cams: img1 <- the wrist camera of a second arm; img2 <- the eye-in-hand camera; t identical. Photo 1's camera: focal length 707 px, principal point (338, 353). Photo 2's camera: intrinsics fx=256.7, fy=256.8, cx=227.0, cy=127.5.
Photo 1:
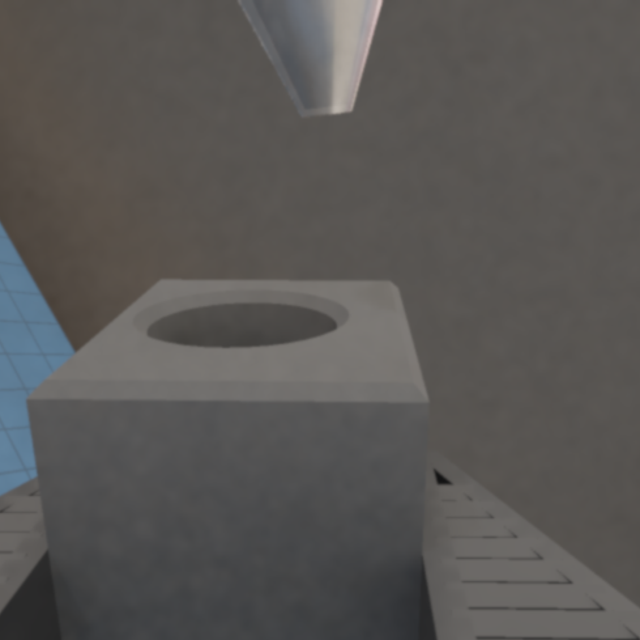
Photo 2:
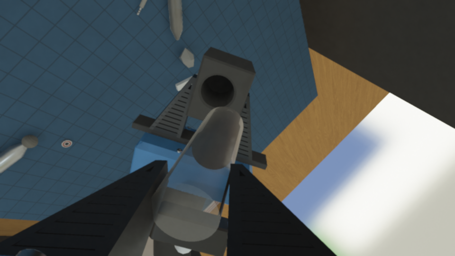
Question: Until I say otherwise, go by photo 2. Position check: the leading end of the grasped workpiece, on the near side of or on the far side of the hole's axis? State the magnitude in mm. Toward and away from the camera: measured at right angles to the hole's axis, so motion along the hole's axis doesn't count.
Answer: 6.1 mm to the far side
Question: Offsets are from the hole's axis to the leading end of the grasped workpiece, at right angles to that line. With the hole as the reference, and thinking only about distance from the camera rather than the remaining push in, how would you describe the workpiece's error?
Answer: Further from the camera than the target
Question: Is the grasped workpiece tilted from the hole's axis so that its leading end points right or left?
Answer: Right
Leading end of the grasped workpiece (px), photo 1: (326, 114)
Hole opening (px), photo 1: (242, 314)
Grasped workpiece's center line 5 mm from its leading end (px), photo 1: (321, 68)
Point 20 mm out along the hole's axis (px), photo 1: (236, 160)
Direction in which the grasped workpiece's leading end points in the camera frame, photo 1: [0.12, 0.93, 0.34]
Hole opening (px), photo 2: (217, 92)
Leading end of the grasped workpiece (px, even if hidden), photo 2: (229, 113)
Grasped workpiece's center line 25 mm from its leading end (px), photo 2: (222, 127)
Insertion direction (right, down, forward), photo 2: [0.03, -0.39, 0.92]
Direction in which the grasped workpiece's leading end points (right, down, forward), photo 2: [0.15, -0.38, 0.91]
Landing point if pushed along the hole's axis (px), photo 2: (229, 102)
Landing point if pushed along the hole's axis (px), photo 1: (327, 324)
